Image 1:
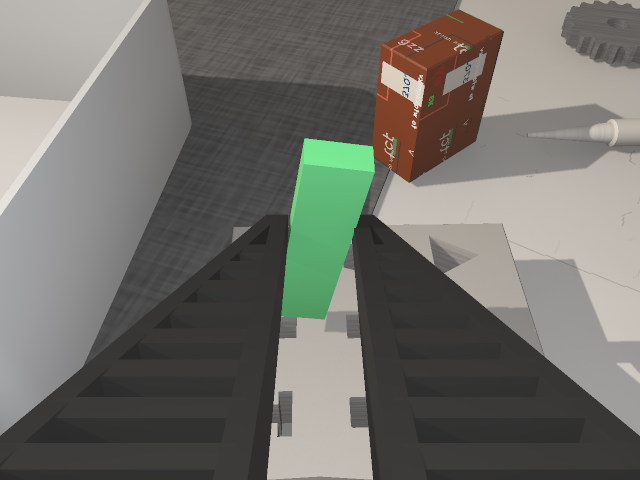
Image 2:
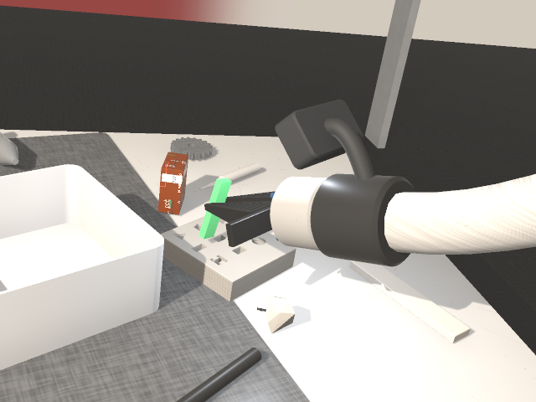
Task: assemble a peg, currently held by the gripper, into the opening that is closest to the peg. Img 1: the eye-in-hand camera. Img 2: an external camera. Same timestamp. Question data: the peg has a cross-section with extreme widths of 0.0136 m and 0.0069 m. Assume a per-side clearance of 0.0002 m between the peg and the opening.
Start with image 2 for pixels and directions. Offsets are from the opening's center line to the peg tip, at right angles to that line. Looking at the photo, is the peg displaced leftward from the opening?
No

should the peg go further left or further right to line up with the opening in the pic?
further left

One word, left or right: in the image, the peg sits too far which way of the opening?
right

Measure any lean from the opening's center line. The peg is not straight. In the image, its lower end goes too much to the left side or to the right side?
left

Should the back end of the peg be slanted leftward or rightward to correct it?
It should be slanted leftward.

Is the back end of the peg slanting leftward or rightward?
It slants rightward.

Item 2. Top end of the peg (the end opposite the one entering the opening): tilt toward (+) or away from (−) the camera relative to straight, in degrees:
-3°

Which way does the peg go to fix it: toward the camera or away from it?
Toward the camera, 6.4 mm.
